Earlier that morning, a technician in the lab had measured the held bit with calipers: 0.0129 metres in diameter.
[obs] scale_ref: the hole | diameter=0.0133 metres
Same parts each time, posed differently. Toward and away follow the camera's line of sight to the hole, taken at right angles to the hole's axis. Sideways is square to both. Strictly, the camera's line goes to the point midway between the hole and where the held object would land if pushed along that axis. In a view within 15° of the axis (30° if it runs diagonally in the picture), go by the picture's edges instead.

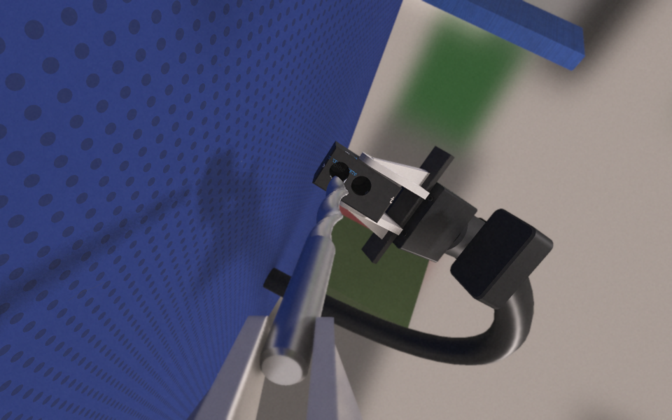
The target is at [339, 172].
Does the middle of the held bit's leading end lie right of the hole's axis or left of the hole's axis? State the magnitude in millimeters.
0.3 mm left
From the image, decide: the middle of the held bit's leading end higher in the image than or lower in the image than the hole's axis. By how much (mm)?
4.8 mm lower
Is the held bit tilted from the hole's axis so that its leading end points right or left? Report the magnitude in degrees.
7.1 deg right
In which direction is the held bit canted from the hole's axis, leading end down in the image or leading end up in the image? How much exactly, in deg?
7.9 deg up
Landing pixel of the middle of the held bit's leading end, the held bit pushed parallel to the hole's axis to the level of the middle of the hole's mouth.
[338, 179]
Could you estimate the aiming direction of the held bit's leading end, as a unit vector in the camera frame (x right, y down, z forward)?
[0.11, -0.41, 0.91]

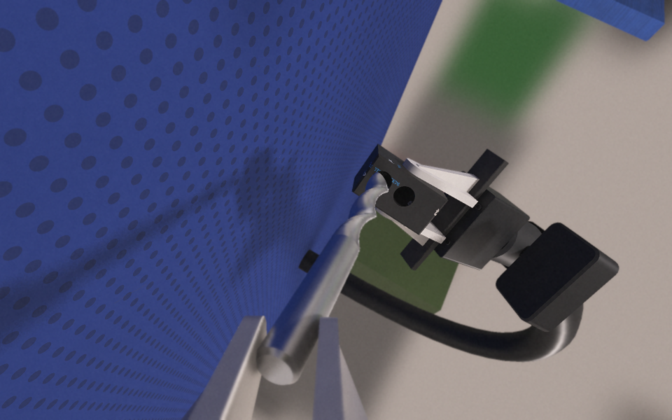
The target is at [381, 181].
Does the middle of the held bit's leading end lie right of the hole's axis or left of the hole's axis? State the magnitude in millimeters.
0.3 mm left
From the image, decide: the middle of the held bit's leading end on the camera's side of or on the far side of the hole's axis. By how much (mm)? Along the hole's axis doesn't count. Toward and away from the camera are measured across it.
2.4 mm to the camera's side
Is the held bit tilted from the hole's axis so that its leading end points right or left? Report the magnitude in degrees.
12.9 deg right
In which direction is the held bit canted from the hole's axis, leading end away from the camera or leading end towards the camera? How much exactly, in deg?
4.0 deg towards
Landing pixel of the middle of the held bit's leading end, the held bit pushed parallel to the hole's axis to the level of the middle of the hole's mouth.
[380, 177]
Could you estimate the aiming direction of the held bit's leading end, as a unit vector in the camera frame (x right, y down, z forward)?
[0.31, -0.42, 0.85]

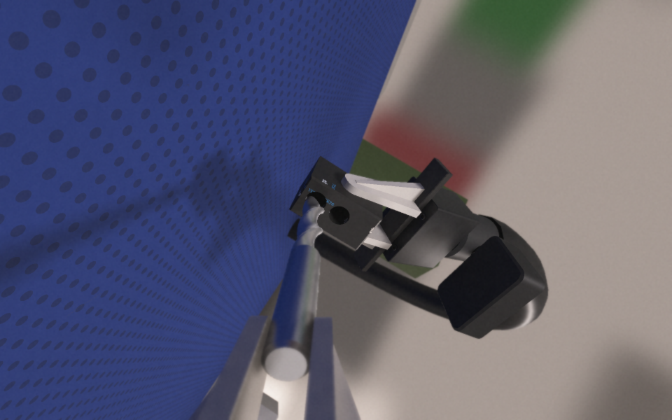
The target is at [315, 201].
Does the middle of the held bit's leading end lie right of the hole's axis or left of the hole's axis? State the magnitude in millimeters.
0.0 mm
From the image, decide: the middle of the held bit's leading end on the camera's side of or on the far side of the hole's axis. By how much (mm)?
2.2 mm to the far side
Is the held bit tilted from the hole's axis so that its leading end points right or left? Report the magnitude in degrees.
3.1 deg left
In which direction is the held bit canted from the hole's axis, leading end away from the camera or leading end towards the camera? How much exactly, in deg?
12.5 deg away
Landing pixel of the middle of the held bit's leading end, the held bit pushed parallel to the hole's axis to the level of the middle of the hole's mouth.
[314, 204]
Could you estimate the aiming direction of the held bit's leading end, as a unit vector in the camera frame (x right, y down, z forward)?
[-0.01, -0.31, 0.95]

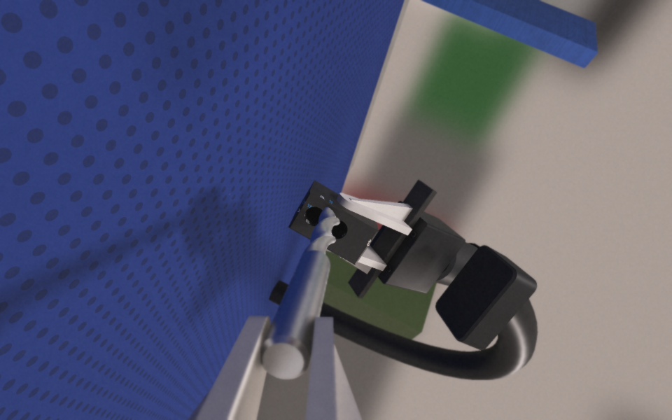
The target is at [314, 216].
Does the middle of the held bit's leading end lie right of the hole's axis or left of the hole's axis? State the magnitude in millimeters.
9.9 mm right
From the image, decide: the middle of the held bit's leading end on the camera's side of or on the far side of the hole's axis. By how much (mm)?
4.9 mm to the camera's side
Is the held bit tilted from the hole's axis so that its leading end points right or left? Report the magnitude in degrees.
3.0 deg right
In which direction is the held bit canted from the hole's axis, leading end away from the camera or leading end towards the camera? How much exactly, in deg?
1.4 deg away
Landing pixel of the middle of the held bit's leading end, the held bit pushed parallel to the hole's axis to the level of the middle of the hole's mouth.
[331, 212]
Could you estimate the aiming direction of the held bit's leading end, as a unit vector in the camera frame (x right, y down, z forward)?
[0.07, -0.25, 0.97]

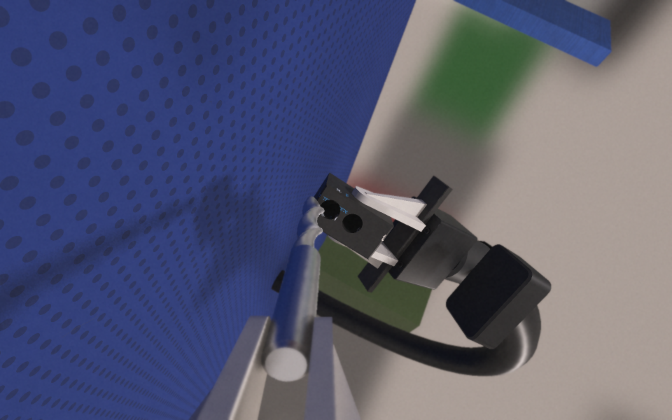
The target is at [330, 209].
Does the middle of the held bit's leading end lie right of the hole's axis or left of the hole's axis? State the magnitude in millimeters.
10.2 mm left
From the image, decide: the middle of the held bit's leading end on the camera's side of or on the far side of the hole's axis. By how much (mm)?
2.7 mm to the camera's side
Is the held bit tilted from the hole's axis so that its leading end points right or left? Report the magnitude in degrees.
2.6 deg left
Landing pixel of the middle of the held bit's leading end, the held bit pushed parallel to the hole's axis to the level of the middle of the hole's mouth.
[315, 201]
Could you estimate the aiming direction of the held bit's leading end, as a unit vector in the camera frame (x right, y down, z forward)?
[-0.01, -0.31, 0.95]

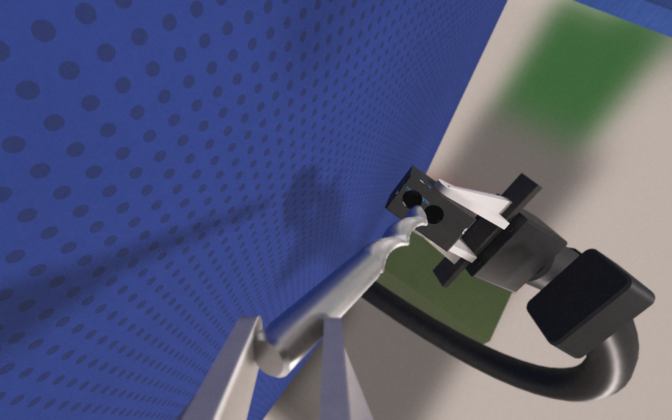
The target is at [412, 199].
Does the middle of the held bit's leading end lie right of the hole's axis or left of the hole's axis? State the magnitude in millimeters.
6.4 mm right
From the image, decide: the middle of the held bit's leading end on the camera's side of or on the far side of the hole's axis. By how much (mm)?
0.1 mm to the far side
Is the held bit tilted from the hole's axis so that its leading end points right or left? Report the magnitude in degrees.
15.3 deg right
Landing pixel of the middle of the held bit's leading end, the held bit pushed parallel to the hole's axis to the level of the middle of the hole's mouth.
[421, 200]
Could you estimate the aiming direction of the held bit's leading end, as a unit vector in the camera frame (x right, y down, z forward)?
[0.49, -0.26, 0.83]

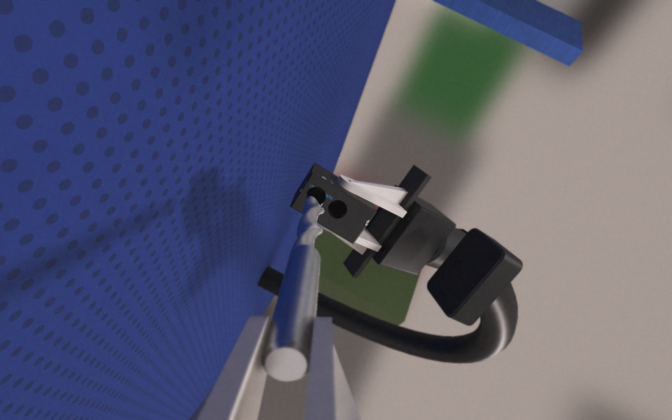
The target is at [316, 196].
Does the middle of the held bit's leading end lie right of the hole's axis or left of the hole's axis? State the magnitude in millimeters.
0.0 mm
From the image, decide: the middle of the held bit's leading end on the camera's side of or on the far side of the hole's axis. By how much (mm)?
0.0 mm
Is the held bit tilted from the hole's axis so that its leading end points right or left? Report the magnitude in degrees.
0.0 deg
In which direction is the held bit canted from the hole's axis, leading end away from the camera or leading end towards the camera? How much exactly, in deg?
0.0 deg
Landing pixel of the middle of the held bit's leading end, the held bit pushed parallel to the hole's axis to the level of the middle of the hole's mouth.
[316, 196]
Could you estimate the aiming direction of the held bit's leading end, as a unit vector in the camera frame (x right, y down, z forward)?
[-0.01, -0.31, 0.95]

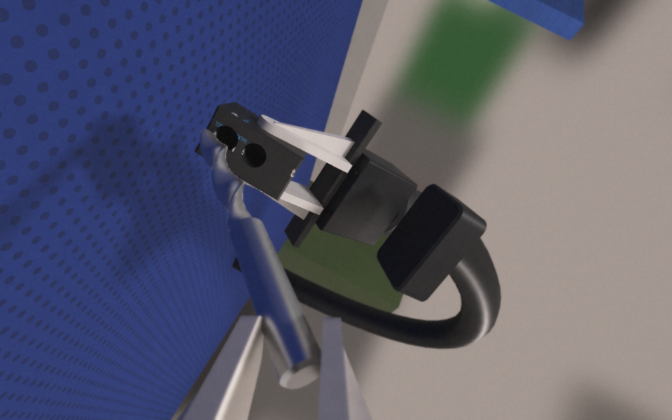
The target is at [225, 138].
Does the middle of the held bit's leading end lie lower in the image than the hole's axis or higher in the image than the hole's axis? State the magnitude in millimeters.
3.2 mm higher
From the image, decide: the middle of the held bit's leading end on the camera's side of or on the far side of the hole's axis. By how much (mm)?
6.1 mm to the far side
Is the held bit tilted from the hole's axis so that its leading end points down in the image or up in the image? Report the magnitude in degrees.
28.4 deg up
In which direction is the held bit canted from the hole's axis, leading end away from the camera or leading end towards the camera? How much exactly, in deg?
16.8 deg away
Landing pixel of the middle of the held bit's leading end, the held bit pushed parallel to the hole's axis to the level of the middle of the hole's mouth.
[212, 137]
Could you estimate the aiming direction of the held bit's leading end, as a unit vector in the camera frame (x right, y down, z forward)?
[-0.43, -0.60, 0.67]
